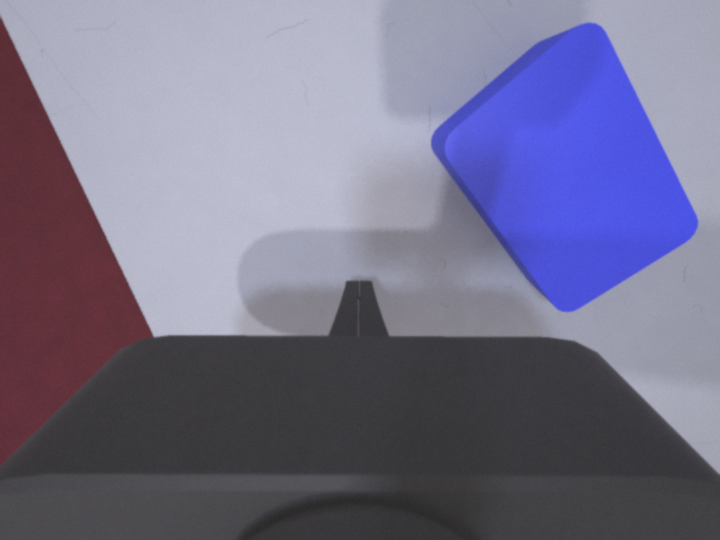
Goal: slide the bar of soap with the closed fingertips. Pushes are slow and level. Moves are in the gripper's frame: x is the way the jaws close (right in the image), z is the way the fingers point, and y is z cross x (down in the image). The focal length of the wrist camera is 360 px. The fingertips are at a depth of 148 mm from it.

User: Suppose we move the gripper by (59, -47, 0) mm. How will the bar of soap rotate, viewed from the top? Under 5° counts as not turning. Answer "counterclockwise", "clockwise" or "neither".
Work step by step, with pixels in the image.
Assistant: The push goes from (359, 296) to (523, 182).
In the image, it goes mostly right.
The center of mass is at (557, 183).
The push's line passes above the center of mass.
Pushing right, above the center of mass, turns it clockwise.
Answer: clockwise
